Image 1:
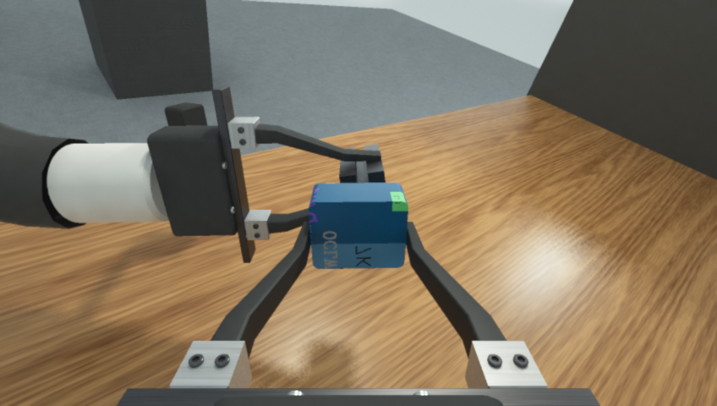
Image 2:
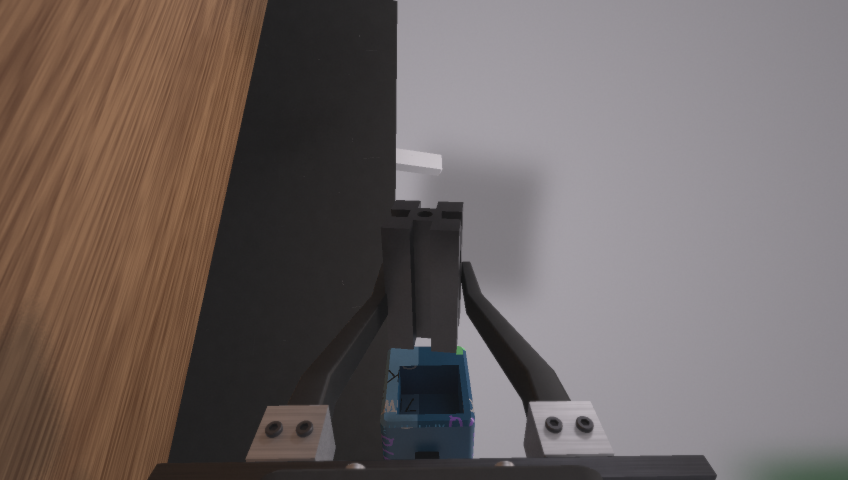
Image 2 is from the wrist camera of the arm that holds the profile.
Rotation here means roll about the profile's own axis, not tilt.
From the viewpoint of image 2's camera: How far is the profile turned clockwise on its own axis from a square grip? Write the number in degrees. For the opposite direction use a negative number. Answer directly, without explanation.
8
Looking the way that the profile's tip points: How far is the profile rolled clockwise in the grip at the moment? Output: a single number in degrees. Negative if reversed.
8
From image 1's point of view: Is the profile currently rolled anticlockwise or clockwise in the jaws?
Anticlockwise
